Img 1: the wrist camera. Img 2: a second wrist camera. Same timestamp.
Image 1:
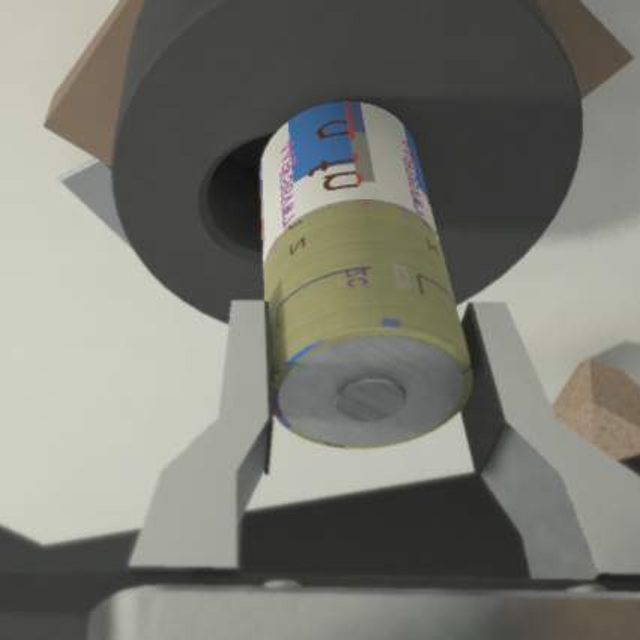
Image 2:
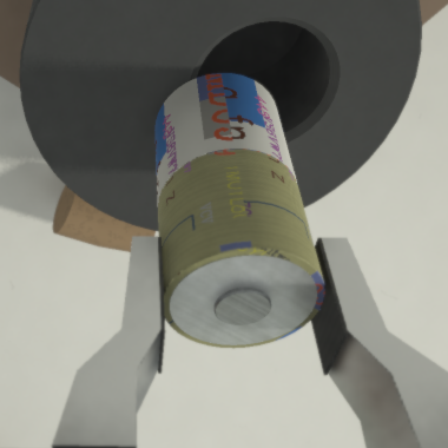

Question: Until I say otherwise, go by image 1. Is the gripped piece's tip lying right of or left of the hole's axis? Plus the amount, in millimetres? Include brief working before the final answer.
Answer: Tip at [336, 169], hole at [282, 203]
Gap along the axis ≈ 1.4 mm
Pushed straight in, it lands at [336, 165]
Its miss has a component of 57.5 px right
Scale that way ≈ 4.57 px/mm
Offset = 57.5 / 4.57 = 12.6 mm
Answer: right, 12.6 mm

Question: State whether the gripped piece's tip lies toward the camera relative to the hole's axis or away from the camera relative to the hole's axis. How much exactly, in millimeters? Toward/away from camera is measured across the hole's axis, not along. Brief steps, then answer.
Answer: Image 1: tip at [336, 169], hole at [282, 203]
Image 2: tip at [215, 127], hole at [262, 90]
Let g be the gap along the axis, d the offset away from image 1's camera, and s the offset to the right in image 1
s ≈ 12.6 mm
In image 1 it looks -6.3 mm out along the axis: 0.63 g + 0.78 d - 0.04 s = -6.3
In image 2 it looks 5.5 mm out along the axis: 0.56 g - 0.81 d - 0.17 s = 5.5
Solving: g = 1.3 mm, d = -8.5 mm
Answer: toward, 8.5 mm
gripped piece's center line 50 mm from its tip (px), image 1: [362, 345]
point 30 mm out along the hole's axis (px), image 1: [288, 298]
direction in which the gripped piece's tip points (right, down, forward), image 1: [0.02, -0.77, 0.64]
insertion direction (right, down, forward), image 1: [0.02, -0.77, 0.64]
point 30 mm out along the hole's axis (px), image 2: [280, 163]
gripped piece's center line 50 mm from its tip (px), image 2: [236, 264]
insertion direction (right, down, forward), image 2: [0.02, -0.76, 0.64]
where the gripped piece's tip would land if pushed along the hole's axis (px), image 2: [215, 124]

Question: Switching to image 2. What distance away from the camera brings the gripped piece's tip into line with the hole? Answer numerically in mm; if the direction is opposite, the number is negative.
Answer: -6.7

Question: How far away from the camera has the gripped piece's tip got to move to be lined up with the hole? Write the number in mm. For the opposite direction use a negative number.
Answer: -6.7

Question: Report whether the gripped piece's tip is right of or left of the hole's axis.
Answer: left

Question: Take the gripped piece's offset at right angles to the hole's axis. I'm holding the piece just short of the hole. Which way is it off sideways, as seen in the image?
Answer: Left.
